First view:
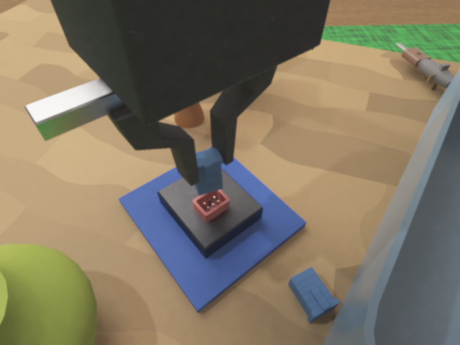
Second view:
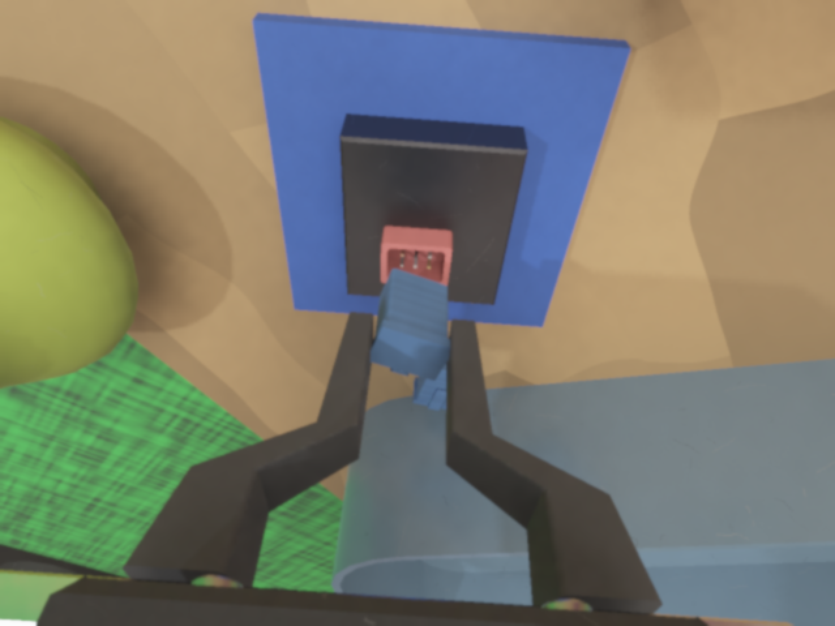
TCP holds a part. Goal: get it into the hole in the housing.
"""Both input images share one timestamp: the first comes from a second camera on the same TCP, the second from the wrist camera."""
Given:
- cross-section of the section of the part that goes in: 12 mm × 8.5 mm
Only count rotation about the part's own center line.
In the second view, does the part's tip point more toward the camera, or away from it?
away
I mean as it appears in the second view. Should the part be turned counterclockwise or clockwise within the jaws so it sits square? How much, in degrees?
counterclockwise, 18°
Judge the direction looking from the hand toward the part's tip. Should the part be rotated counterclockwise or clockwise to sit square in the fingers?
counterclockwise
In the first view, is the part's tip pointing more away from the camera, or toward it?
away
